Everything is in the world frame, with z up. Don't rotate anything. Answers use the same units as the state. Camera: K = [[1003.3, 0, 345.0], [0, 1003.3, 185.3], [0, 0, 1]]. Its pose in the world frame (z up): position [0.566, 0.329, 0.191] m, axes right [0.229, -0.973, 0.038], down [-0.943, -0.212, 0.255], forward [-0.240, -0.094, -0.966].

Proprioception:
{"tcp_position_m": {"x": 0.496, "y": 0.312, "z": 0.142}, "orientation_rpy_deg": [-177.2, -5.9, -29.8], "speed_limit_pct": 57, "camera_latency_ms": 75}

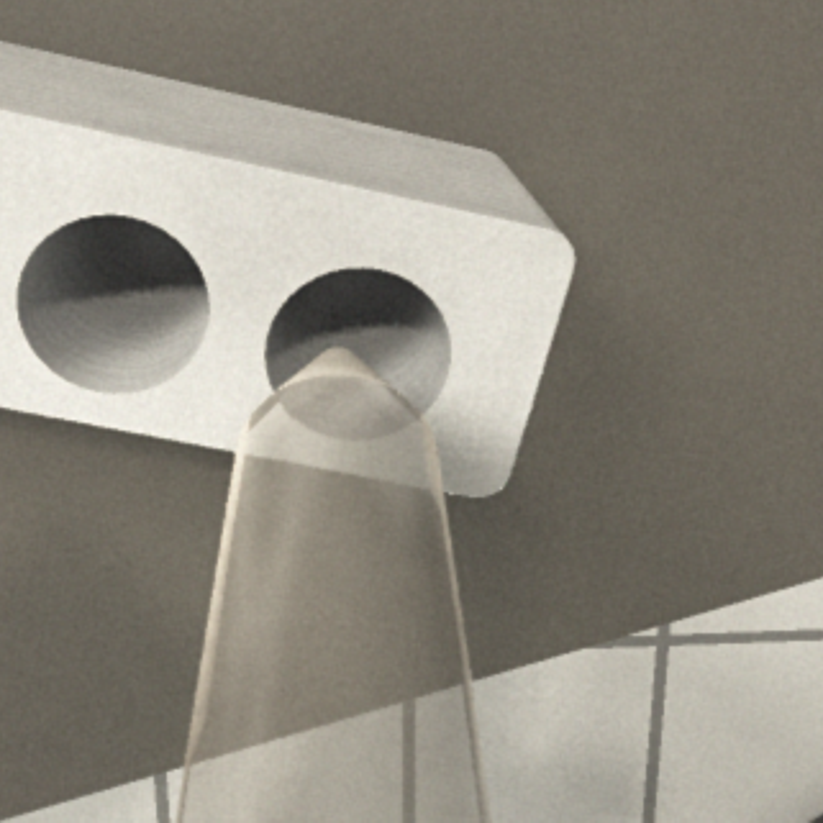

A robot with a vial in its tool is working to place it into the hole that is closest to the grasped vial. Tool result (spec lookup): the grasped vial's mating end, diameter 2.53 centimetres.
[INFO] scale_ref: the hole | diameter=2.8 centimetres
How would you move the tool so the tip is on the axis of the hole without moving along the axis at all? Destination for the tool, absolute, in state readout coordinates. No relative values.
{"x": 0.497, "y": 0.309, "z": 0.142}
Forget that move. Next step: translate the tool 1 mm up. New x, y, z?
{"x": 0.496, "y": 0.312, "z": 0.143}
